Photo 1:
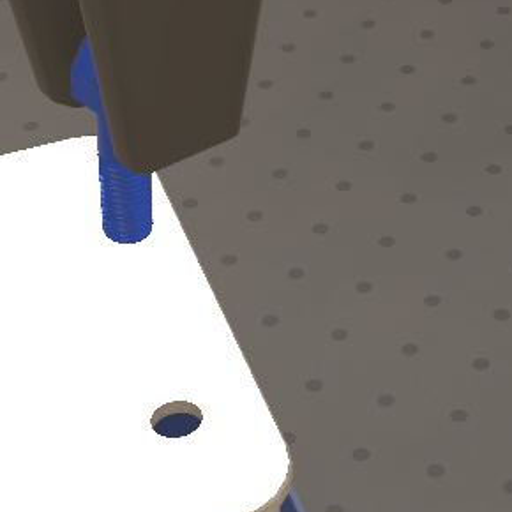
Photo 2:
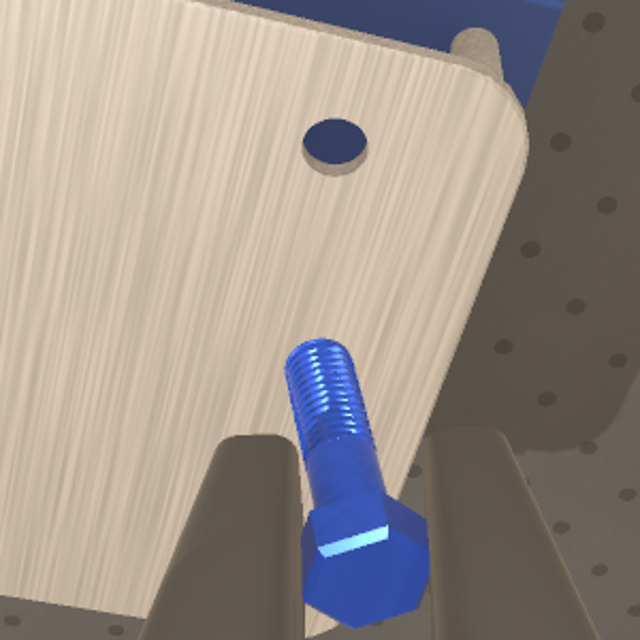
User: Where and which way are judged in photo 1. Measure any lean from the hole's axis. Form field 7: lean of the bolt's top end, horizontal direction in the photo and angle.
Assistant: Right, 4°

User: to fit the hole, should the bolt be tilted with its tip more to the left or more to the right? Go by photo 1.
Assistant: right

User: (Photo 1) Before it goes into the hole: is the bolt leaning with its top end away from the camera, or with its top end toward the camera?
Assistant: toward

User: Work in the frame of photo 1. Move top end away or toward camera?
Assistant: away

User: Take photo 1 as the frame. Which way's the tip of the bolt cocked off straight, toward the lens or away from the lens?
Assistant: Away

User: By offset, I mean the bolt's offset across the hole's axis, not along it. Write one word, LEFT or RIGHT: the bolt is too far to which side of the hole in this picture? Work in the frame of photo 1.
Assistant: LEFT

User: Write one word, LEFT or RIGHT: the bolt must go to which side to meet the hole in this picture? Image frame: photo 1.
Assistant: RIGHT

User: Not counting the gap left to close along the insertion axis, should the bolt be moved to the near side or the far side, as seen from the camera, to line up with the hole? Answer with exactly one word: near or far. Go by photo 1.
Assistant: near

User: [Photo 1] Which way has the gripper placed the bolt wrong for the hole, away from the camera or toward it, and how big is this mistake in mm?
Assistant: Away from the camera, 0.7 mm.

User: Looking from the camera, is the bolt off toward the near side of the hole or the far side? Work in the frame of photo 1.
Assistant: Far side
